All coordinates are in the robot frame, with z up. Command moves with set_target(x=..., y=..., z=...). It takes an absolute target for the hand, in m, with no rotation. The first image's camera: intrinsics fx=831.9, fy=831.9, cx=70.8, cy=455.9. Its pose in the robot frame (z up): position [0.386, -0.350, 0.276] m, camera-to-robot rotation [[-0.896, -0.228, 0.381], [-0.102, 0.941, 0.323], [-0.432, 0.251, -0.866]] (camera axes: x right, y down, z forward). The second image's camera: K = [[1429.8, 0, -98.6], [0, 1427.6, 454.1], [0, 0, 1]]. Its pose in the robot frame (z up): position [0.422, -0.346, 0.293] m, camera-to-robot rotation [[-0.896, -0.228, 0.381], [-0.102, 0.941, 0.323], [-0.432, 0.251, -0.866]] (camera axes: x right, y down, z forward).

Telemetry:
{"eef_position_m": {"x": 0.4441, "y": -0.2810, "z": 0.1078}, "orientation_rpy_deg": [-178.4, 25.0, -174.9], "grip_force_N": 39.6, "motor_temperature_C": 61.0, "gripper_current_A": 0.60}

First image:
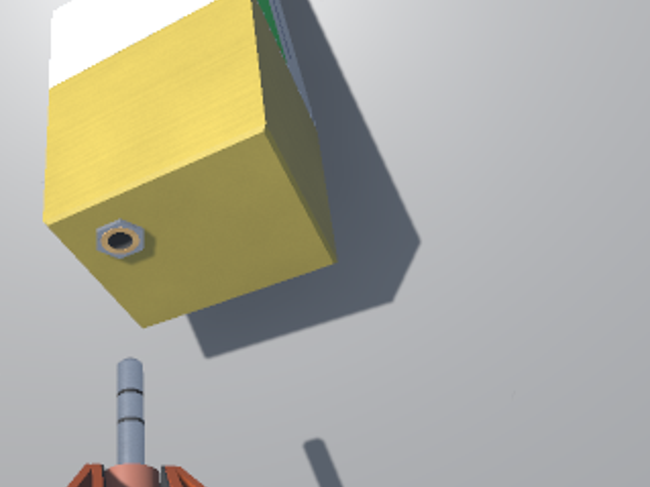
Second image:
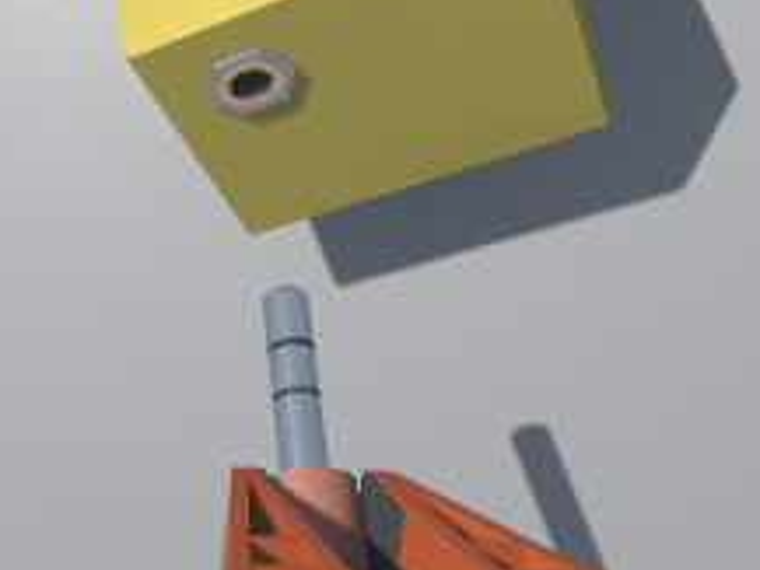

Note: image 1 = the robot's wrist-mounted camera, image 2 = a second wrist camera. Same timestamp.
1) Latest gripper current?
0.60 A
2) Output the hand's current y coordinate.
-0.2810
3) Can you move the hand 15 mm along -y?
set_target(x=0.4441, y=-0.2960, z=0.1078)
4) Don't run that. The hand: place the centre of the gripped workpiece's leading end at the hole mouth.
set_target(x=0.4581, y=-0.3077, z=0.0888)
